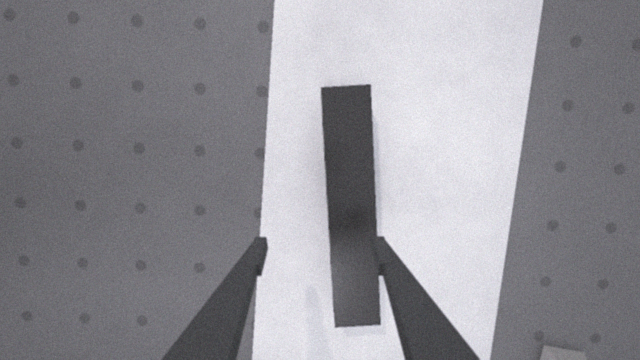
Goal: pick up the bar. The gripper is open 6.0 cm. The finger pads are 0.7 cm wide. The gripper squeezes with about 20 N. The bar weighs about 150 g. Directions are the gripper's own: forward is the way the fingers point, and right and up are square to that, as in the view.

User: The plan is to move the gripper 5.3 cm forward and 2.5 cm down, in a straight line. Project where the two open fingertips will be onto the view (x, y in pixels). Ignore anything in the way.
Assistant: (282, 218) and (356, 218)

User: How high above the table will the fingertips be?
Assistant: 0.5 cm

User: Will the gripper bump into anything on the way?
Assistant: Yes

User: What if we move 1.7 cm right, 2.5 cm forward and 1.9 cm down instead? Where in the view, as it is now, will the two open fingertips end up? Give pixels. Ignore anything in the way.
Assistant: (300, 237) and (385, 236)

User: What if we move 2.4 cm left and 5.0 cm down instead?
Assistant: (240, 296) and (328, 296)
